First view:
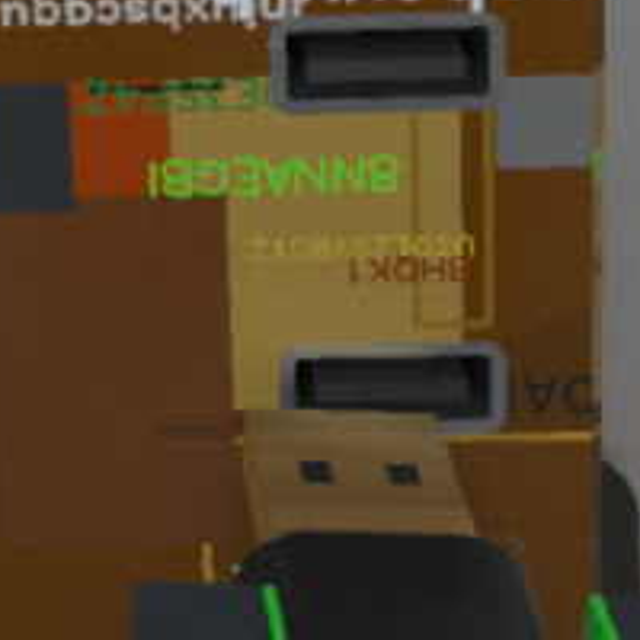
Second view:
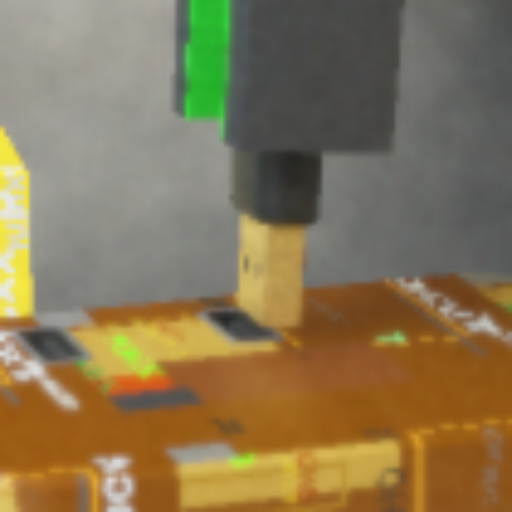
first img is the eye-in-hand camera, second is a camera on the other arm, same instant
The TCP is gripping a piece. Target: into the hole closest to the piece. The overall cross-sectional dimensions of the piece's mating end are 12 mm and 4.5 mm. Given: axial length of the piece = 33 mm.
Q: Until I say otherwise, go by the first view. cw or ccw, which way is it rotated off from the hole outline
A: cw

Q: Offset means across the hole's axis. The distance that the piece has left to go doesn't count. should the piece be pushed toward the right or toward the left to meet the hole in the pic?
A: toward the right

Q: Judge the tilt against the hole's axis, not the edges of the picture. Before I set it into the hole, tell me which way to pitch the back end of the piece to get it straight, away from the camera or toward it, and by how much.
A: Toward the camera by 4.7°

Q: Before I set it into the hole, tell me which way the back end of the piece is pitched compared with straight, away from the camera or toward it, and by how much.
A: Away from the camera by 4.7°

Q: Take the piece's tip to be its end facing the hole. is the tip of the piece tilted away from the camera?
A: no

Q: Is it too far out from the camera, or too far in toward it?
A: Too far out from the camera, 1.4 mm.

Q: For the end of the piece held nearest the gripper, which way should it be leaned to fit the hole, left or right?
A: left
